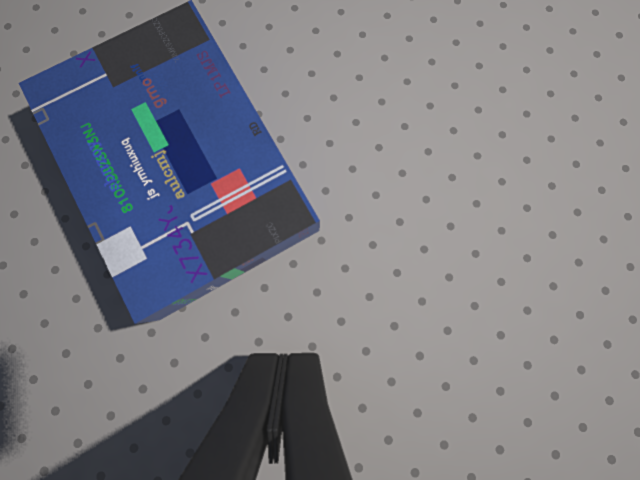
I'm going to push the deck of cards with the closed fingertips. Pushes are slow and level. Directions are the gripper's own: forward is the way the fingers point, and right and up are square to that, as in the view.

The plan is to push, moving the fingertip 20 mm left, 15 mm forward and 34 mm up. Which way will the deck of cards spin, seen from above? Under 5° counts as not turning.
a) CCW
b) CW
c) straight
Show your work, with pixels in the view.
The push goes from (284, 366) to (222, 246).
In the view, it goes mostly up.
The center of mass is at (175, 160). Projected to the push's height, it's at (178, 163).
The push's line passes through the center of mass.
Pushing up, through the center of mass, slides it with almost no turn.
Answer: c
